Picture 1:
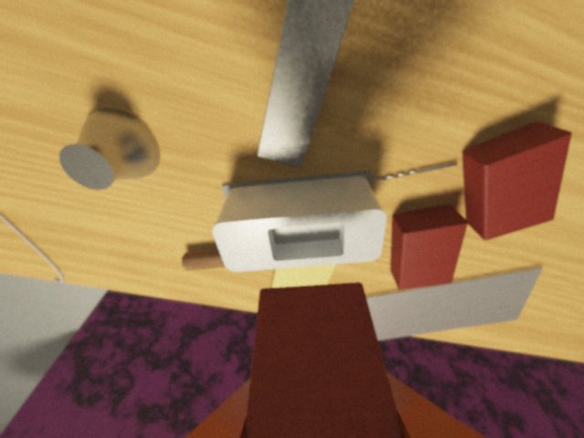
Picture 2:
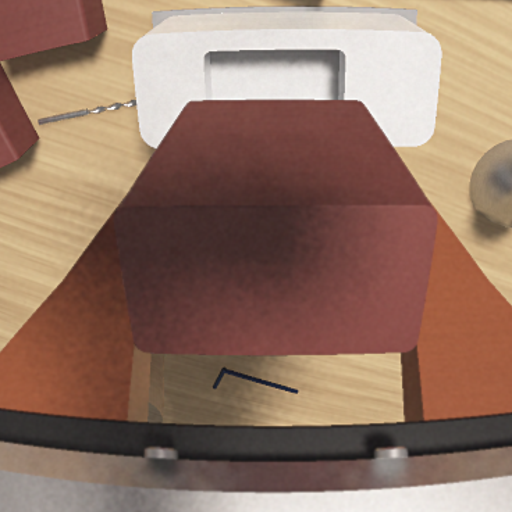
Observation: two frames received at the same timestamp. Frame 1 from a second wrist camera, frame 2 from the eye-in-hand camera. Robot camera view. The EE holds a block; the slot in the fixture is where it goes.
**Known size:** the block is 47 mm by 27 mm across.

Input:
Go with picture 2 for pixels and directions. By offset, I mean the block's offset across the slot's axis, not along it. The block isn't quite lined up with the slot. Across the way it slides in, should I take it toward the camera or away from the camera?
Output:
toward
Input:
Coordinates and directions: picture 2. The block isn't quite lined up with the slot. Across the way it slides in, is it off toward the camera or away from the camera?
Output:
away
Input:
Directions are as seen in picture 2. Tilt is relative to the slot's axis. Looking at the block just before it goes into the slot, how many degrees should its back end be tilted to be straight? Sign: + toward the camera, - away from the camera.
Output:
-4°
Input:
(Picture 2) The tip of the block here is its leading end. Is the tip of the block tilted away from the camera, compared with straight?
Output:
Yes
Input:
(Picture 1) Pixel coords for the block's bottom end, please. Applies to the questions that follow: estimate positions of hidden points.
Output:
x=311, y=301
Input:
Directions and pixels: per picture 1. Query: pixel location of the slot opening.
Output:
x=306, y=243
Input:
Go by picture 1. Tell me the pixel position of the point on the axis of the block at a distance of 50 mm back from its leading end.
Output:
x=322, y=433
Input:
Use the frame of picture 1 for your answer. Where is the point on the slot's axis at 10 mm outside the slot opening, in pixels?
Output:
x=307, y=253
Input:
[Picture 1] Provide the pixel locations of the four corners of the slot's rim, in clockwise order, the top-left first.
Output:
x=266, y=228, x=345, y=222, x=343, y=256, x=273, y=261
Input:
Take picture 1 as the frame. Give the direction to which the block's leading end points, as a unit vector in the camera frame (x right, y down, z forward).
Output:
[-0.02, -0.66, 0.75]
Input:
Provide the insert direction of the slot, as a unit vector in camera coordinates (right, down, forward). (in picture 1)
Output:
[-0.01, -0.60, 0.80]
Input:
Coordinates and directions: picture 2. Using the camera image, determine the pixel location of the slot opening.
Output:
x=275, y=89
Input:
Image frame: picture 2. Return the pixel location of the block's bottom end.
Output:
x=275, y=148
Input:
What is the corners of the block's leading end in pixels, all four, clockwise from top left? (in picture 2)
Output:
x=184, y=100, x=366, y=100, x=360, y=195, x=190, y=196
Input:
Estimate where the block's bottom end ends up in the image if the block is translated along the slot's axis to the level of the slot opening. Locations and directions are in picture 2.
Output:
x=275, y=97
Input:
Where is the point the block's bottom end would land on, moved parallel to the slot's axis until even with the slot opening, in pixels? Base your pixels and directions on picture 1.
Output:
x=306, y=239
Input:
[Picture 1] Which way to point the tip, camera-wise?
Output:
Away from the camera.
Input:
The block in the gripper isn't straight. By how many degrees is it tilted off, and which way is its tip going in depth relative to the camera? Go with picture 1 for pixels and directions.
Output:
4°, tip toward the camera
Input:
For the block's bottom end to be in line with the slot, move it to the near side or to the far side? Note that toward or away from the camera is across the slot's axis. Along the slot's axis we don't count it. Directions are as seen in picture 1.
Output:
Far side
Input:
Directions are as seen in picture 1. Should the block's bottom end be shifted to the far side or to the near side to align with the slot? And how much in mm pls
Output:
Far side, 3.1 mm
